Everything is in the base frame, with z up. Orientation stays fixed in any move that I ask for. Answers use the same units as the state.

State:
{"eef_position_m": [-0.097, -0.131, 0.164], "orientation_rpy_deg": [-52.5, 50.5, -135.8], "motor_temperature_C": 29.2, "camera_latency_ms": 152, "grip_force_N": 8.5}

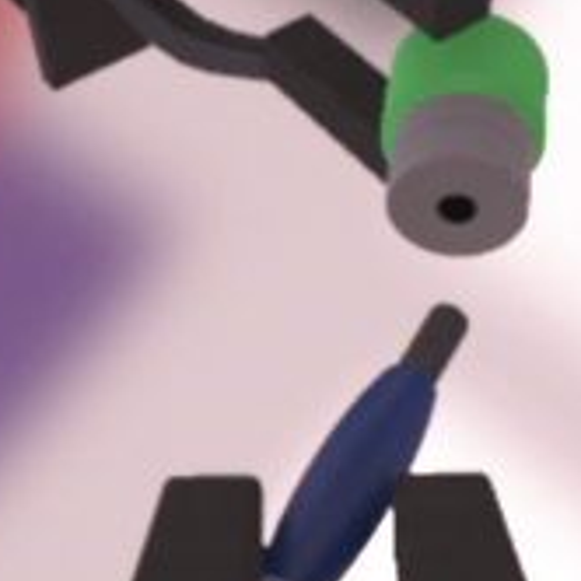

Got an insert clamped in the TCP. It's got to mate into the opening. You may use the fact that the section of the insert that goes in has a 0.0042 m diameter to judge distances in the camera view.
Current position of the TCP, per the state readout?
[-0.097, -0.131, 0.164]
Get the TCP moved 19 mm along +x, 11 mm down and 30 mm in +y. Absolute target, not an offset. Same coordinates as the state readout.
[-0.078, -0.101, 0.153]
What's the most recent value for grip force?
8.5 N
